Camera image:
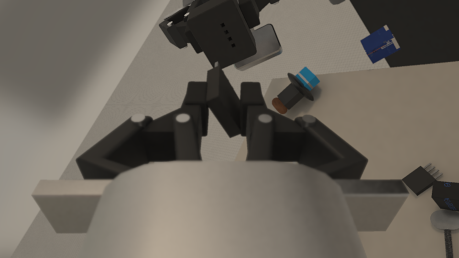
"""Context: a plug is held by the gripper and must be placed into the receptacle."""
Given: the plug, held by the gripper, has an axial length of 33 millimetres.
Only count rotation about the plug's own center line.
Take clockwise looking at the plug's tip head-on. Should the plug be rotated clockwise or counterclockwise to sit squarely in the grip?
counterclockwise
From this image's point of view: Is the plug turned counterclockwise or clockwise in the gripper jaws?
counterclockwise
